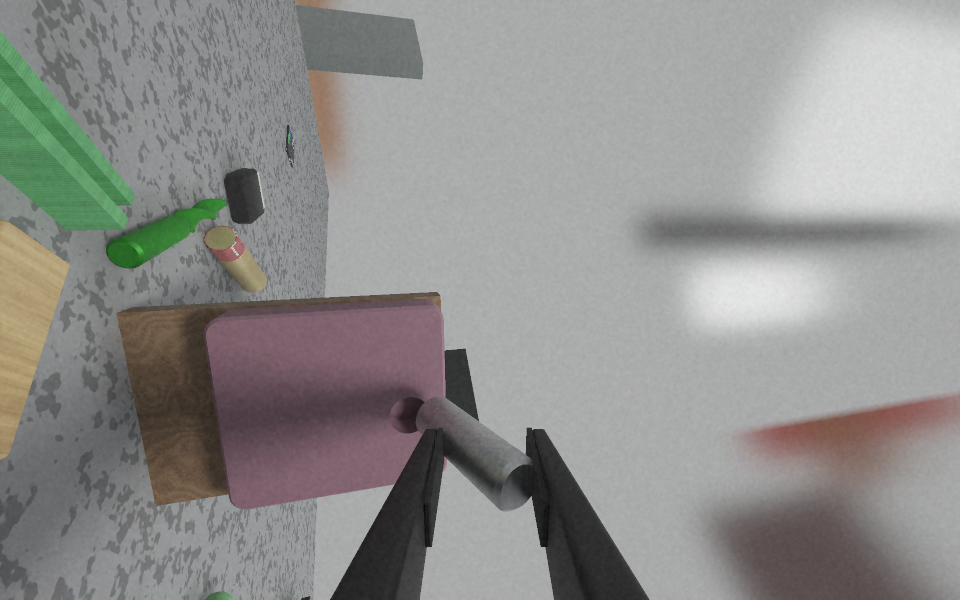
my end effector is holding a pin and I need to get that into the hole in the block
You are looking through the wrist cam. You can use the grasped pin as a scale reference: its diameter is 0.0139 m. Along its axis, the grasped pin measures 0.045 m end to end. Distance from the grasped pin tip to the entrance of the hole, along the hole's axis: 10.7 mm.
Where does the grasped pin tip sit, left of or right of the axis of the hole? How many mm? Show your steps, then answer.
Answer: Tip at (432, 415), hole at (409, 415)
Gap along the axis ≈ 10.7 mm
Pushed straight in, it lands at (428, 400)
Its miss has a component of 22.0 px right
Scale that way ≈ 2.84 px/mm
Offset = 22.0 / 2.84 = 7.7 mm
Final answer: right, 7.7 mm
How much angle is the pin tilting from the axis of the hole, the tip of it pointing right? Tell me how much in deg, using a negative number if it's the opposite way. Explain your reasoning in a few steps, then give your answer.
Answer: Tip at (432, 415)
30 mm back along its center line: (484, 457)
If it were straight, that would be at (448, 470)
The difference has a component of 37.9 px right
At about 3.77 px/mm, that's 37.9 / 3.77 = 10.1 mm
Its back end leans asin(10.1 / 30) = 20° that way, so its tip points left
Final answer: -20
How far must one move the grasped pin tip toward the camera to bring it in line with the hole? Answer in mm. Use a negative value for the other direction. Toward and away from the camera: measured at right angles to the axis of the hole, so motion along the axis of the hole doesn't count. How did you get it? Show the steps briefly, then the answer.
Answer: Tip at (432, 415), hole at (409, 415)
Gap along the axis ≈ 10.7 mm
Pushed straight in, it lands at (428, 400)
Its miss has a component of 9.0 px toward the camera
Scale that way ≈ 2.52 px/mm
Offset = 9.0 / 2.52 = 3.6 mm
Final answer: -3.6
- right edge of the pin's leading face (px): (447, 408)
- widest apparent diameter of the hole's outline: 41 px
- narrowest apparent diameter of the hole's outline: 35 px
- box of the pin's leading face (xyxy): [417, 399, 447, 431]
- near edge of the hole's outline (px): (405, 397)
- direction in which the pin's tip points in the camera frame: [-0.56, -0.14, 0.81]
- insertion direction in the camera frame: [-0.25, -0.20, 0.95]
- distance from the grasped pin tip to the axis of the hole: 8.5 mm
